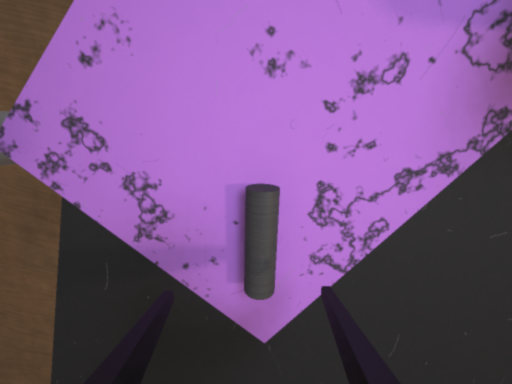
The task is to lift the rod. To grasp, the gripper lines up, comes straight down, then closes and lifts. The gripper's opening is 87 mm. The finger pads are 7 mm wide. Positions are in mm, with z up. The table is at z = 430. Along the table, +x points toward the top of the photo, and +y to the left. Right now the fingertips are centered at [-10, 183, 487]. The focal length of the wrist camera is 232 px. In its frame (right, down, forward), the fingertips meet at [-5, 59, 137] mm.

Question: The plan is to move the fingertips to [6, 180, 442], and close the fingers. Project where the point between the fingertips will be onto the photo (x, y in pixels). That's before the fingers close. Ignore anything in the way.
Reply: [253, 235]

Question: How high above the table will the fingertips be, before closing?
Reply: 12 mm

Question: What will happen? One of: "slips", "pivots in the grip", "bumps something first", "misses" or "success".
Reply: success

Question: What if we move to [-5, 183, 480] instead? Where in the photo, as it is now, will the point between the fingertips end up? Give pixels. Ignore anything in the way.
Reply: [247, 279]

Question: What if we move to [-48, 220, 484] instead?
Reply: [189, 340]

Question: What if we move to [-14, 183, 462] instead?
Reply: [248, 274]

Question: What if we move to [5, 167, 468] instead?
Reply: [271, 253]

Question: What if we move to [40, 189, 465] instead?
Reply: [237, 200]

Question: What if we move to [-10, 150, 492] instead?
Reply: [304, 299]
